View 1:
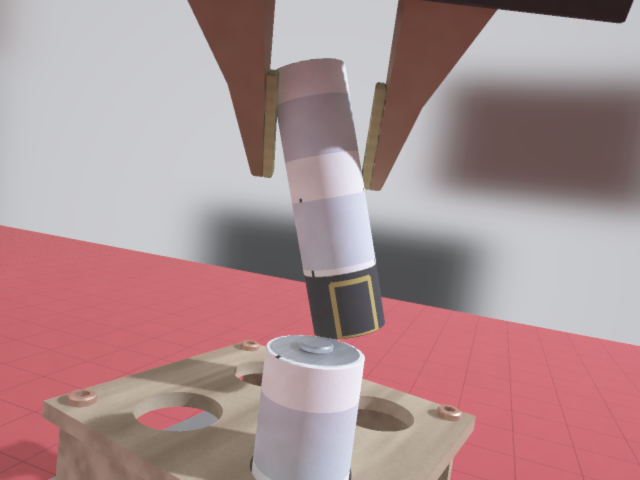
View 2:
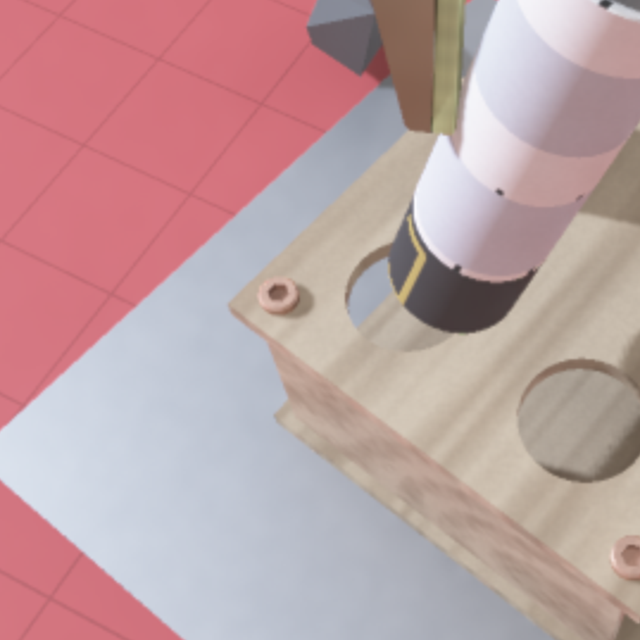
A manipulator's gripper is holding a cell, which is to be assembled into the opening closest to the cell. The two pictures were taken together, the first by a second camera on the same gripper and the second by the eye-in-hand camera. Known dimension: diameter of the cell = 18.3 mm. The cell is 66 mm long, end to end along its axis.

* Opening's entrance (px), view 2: (409, 294)
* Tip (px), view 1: (349, 328)
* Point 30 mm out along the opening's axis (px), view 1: (390, 292)
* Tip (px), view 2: (454, 273)
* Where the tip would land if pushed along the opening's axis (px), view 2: (458, 335)
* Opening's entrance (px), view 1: (374, 412)
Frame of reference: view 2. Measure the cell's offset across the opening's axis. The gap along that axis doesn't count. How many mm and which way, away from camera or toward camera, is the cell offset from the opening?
8 mm toward the camera.
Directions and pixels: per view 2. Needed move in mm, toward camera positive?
-8 mm
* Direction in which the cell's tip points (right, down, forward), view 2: [-0.33, 0.45, 0.83]
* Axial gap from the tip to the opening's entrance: 19 mm
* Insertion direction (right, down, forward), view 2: [-0.05, 0.49, 0.87]
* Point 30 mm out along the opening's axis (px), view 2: (394, 182)
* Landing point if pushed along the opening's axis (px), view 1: (340, 398)
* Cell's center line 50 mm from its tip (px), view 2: (580, 44)
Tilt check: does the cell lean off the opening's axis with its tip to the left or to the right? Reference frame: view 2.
Left
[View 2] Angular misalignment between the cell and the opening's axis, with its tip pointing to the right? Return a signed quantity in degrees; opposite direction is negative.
-16
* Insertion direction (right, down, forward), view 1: [-0.12, 0.99, 0.09]
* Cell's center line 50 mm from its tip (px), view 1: (317, 131)
